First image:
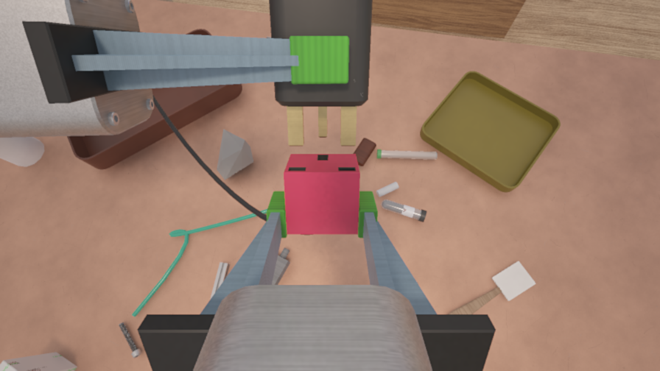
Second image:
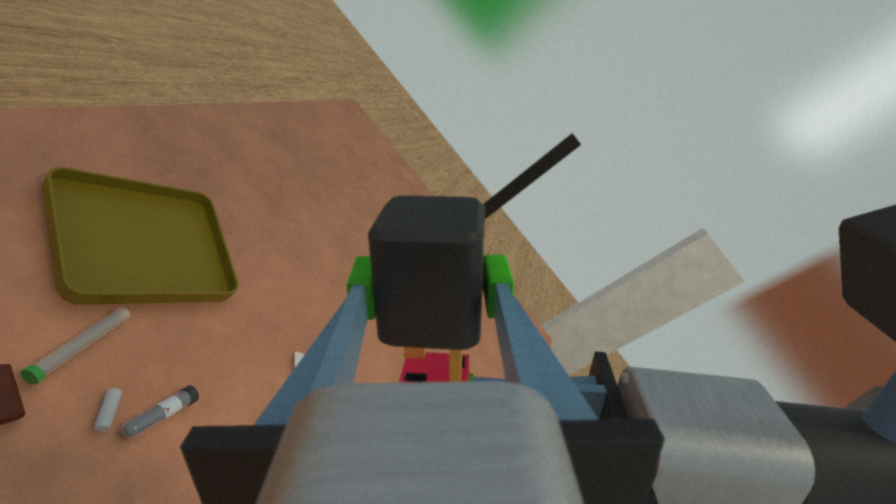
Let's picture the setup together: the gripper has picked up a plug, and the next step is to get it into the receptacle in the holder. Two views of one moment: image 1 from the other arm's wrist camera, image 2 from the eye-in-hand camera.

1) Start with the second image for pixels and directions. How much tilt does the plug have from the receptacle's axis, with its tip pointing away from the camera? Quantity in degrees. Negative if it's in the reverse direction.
0

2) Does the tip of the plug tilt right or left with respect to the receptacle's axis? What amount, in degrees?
0°
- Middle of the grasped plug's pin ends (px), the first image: (322, 139)
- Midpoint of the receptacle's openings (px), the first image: (322, 162)
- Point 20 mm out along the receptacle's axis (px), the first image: (322, 119)
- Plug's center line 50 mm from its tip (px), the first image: (321, 16)
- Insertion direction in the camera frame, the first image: [0.00, 0.92, 0.38]
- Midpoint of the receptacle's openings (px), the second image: (433, 378)
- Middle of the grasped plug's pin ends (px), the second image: (433, 357)
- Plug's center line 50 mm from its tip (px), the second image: (431, 242)
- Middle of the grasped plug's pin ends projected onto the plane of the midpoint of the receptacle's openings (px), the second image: (434, 378)
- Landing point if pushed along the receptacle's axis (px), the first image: (322, 162)
